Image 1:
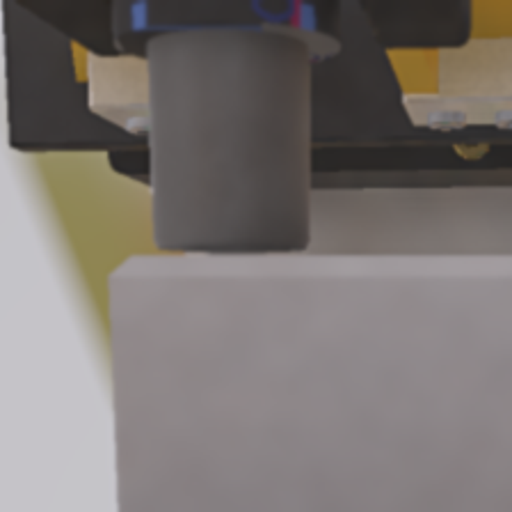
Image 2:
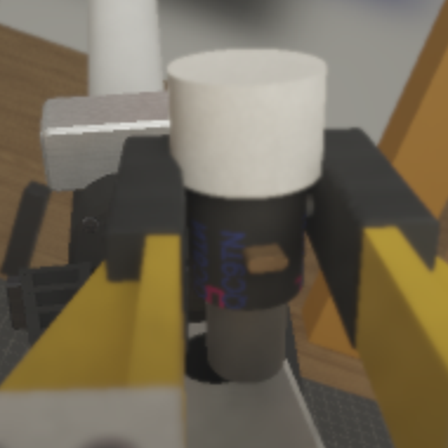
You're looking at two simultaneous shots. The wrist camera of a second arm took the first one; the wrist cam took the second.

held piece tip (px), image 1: (232, 248)
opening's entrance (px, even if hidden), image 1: (286, 263)
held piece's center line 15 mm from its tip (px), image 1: (228, 49)
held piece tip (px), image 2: (245, 358)
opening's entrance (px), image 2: (215, 356)
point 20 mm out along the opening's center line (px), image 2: (212, 251)
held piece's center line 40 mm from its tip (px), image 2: (245, 125)
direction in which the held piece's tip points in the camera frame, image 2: [0.04, 0.93, 0.37]
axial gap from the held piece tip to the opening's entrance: 1.3 mm
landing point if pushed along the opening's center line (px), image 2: (245, 365)
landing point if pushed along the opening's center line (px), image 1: (232, 265)
